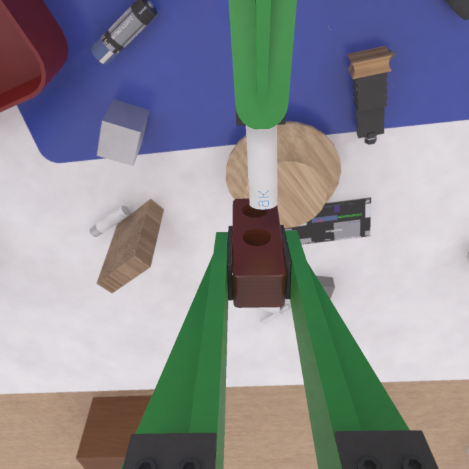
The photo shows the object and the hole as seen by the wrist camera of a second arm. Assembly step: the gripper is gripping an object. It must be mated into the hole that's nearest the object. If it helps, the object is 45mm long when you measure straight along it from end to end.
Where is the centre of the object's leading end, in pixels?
(263, 204)
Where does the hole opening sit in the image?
(256, 237)
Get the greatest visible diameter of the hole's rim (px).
28
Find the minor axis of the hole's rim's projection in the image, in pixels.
17
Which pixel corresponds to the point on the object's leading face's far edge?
(263, 199)
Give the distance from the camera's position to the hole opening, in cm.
16.8 cm
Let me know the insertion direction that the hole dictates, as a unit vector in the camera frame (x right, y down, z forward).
[0.03, 0.80, 0.60]
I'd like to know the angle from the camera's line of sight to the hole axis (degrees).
52
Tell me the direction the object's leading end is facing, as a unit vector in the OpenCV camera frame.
[0.06, 0.88, 0.46]
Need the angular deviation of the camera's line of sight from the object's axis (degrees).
66
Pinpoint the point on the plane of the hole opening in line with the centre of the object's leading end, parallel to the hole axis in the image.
(263, 235)
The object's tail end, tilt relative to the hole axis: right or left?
left
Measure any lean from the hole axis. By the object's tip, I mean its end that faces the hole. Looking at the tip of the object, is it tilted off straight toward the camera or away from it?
Toward
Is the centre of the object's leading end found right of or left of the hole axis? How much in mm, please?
3 mm right
